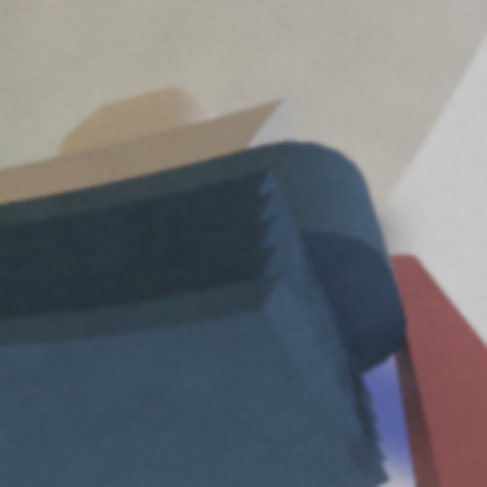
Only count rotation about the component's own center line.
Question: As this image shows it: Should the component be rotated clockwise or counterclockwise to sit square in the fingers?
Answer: clockwise
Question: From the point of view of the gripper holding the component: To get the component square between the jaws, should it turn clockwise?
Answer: yes
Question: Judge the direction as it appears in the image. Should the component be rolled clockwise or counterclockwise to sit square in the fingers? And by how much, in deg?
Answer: clockwise, 18 degrees
